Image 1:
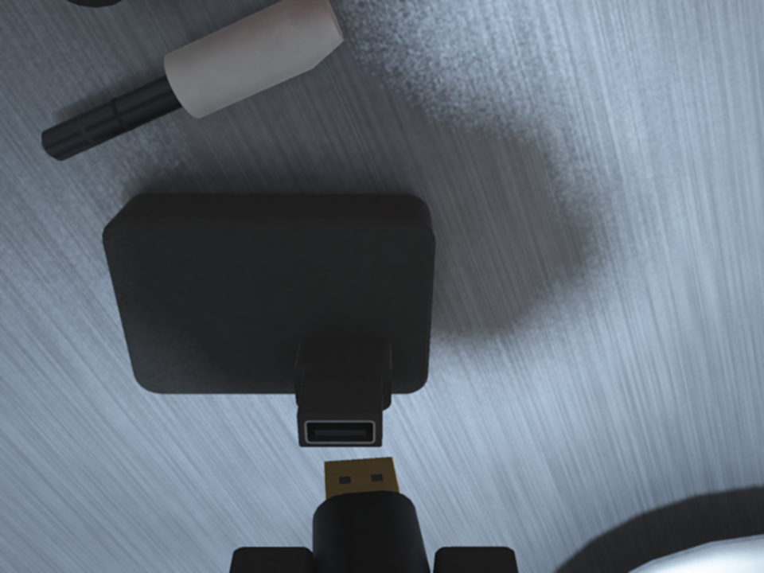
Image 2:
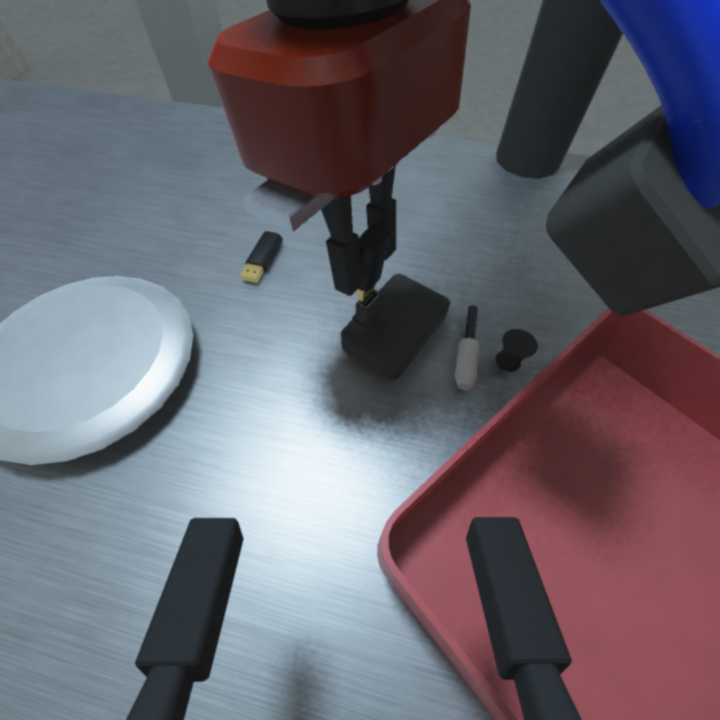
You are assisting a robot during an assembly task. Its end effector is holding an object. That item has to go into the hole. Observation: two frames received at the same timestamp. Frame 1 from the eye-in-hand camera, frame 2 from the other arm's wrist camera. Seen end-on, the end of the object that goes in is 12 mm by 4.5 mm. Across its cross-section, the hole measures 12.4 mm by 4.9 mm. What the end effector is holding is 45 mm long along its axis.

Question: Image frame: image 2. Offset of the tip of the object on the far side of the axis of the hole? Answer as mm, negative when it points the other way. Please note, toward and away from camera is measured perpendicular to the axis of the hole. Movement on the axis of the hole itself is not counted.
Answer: -3.0

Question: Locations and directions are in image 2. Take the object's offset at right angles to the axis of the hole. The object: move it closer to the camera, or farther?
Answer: Farther

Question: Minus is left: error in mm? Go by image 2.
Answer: -2.1 mm

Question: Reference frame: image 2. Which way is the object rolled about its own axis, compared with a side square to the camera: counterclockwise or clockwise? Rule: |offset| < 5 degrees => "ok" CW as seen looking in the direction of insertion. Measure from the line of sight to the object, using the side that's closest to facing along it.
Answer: Clockwise

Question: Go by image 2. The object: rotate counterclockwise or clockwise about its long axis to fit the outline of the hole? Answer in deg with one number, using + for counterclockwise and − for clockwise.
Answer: 0

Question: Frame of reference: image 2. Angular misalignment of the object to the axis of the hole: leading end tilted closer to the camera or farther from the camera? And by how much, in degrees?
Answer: Farther, 10 degrees

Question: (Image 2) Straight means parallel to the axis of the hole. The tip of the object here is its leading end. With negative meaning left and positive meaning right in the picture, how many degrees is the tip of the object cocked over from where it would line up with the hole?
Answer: -4°
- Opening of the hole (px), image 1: (340, 432)
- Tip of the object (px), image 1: (358, 468)
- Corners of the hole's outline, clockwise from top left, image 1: (306, 422), (373, 422), (373, 441), (307, 441)
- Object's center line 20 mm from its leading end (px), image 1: (369, 554)
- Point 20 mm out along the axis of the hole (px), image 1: (333, 519)
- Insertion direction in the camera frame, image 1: [-0.01, -0.49, 0.87]
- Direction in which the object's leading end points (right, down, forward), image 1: [-0.11, -0.35, 0.93]
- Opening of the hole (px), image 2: (369, 298)
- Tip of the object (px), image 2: (365, 291)
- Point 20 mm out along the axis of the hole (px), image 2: (370, 273)
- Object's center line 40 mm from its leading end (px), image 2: (373, 243)
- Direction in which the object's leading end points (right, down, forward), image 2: [-0.07, 0.36, 0.93]
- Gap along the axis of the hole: 9.2 mm
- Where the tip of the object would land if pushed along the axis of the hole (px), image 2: (365, 302)
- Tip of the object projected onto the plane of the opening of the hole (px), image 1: (359, 432)
